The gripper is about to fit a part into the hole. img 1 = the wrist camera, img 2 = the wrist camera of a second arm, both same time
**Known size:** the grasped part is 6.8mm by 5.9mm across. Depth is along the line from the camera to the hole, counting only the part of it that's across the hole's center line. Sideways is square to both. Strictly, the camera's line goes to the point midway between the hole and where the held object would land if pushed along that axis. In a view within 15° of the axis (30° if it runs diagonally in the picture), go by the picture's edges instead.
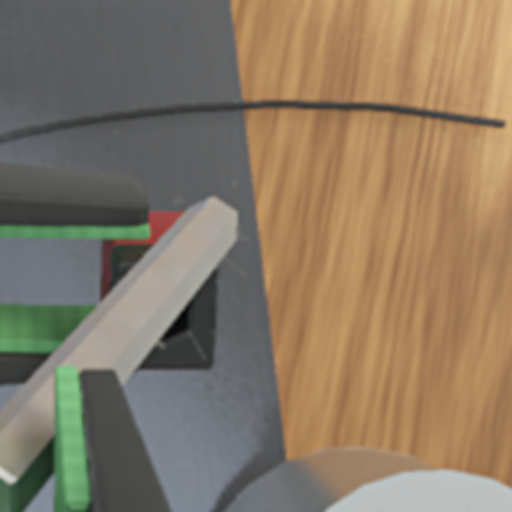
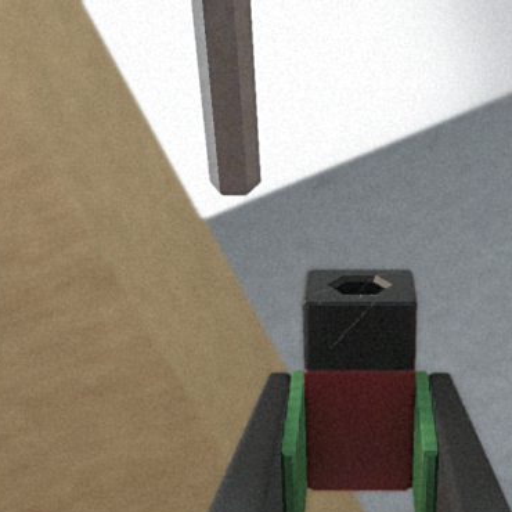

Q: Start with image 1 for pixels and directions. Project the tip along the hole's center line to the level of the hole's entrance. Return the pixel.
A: [201, 198]

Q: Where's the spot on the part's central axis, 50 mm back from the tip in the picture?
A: [94, 362]

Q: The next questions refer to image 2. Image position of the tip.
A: [235, 185]

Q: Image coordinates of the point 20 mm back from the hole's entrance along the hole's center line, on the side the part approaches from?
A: [359, 126]

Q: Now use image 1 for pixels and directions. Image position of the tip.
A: [213, 223]

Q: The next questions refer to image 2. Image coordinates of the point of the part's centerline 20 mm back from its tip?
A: [223, 32]

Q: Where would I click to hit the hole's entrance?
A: [359, 284]

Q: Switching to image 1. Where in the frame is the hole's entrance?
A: [165, 318]

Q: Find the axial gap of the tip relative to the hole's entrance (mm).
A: 12.0 mm

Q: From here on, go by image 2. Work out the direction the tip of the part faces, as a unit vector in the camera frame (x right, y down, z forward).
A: [-0.02, 0.69, 0.73]

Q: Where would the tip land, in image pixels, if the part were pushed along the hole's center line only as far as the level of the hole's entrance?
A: [240, 275]

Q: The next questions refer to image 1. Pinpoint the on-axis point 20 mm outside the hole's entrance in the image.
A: [181, 370]

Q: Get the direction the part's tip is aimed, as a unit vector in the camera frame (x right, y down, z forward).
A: [0.33, -0.36, 0.87]

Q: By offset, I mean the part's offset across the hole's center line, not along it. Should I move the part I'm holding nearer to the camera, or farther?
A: I should move it farther.

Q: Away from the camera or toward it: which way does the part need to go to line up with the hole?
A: away
